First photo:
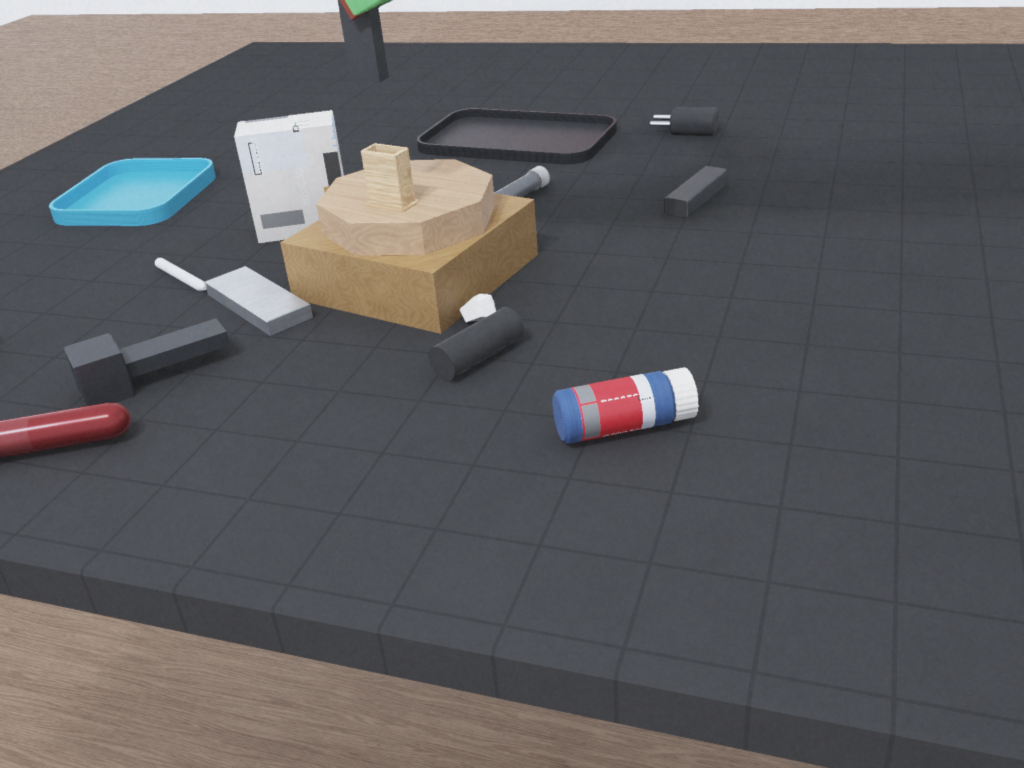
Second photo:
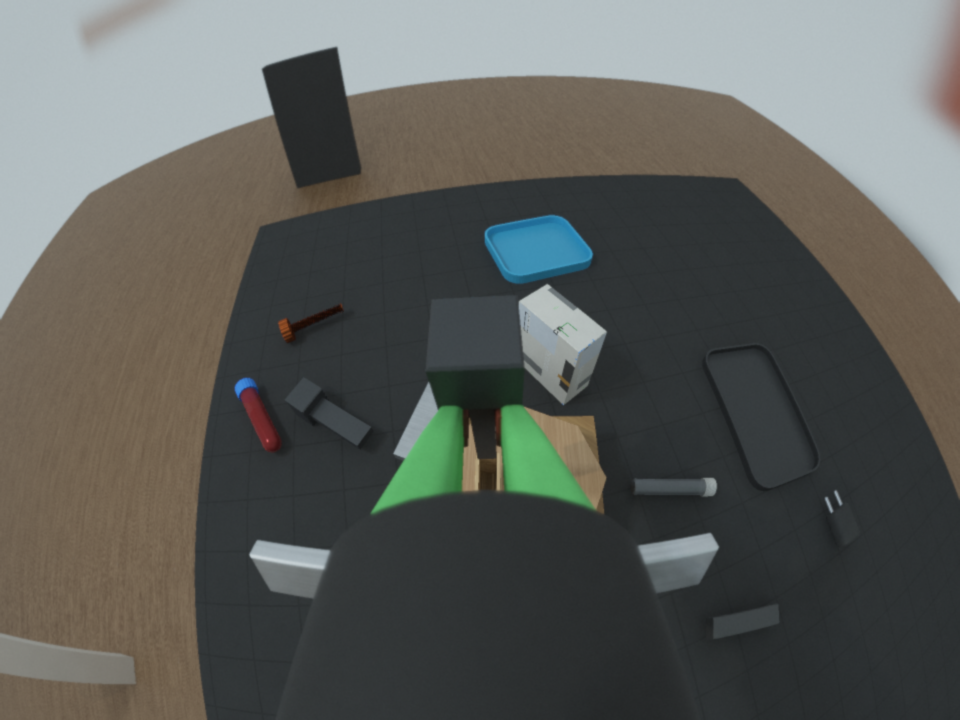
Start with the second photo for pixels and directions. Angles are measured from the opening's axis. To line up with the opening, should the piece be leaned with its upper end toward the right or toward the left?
Its upper end should be leaned toward the right.

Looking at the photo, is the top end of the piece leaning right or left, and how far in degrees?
Left, 2°

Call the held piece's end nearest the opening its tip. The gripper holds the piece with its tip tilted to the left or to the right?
The tip is tilted to the right.

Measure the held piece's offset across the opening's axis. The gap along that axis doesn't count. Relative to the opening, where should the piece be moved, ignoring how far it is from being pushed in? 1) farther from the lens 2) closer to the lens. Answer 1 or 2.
2
